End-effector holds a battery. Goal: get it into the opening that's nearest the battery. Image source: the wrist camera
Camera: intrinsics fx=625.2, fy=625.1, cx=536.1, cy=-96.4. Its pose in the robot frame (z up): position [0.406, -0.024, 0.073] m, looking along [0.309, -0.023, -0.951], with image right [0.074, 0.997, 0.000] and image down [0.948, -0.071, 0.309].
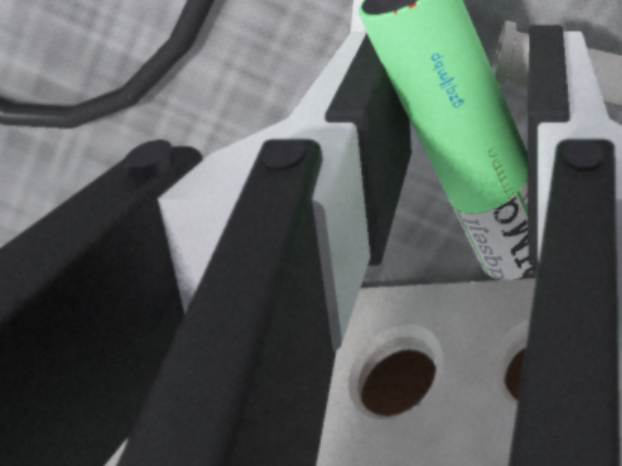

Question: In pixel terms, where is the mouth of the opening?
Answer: (540, 360)
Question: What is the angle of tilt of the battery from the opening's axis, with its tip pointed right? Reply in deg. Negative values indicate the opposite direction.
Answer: 15
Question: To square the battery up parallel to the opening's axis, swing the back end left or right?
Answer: right
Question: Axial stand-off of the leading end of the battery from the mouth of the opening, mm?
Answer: 31.5 mm
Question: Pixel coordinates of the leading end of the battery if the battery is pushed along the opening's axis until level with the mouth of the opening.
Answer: (533, 376)
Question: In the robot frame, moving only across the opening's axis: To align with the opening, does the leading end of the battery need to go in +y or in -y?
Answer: +y
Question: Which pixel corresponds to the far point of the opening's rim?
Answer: (536, 324)
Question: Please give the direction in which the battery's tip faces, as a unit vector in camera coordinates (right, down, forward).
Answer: [0.33, 0.90, 0.30]
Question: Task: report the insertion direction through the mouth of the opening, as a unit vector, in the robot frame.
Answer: [1.00, 0.00, 0.00]
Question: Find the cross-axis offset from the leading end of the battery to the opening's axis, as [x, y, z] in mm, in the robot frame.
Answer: [0.0, 1.3, -2.8]
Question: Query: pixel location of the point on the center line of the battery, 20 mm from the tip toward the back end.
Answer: (477, 150)
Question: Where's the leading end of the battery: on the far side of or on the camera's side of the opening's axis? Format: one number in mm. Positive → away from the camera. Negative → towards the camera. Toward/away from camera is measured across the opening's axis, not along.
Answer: -2.6
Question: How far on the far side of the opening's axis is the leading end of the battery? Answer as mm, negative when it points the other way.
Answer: -2.6
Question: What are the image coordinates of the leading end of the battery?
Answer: (519, 242)
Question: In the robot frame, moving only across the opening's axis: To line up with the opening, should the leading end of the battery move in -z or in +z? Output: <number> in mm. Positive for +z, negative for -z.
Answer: -2.8
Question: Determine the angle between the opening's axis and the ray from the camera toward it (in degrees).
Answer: 36°
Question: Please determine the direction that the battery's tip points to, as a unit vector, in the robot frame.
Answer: [0.97, 0.26, 0.00]
